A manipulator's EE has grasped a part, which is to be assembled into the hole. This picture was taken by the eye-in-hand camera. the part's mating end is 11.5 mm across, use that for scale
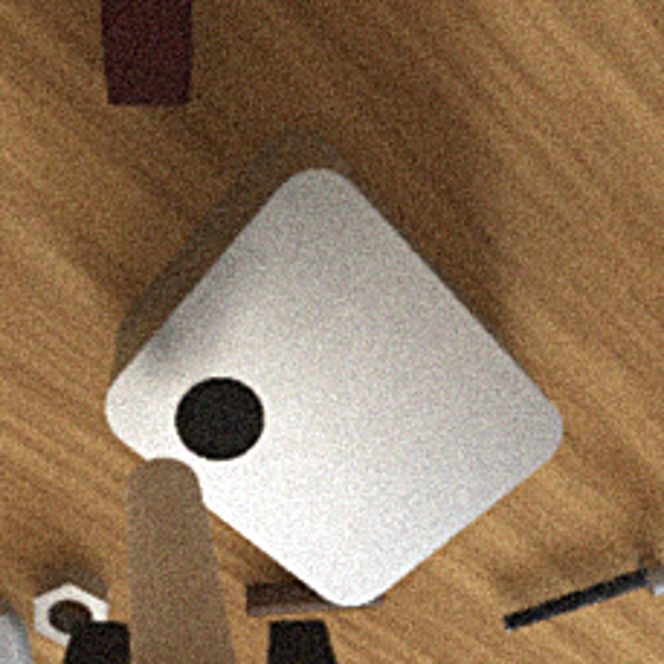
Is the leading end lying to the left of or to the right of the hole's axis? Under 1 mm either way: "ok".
Left
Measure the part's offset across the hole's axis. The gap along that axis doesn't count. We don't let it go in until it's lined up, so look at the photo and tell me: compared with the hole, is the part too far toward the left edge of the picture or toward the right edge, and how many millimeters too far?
Toward the left edge, 9 mm
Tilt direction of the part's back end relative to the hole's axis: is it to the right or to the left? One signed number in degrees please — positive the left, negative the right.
-5
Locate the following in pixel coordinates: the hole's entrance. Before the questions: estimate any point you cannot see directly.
(219, 420)
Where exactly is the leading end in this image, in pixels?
(162, 488)
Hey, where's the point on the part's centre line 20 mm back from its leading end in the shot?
(172, 565)
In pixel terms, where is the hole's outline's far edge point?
(219, 462)
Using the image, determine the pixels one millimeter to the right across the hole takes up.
6.1
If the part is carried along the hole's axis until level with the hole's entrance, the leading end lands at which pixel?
(165, 427)
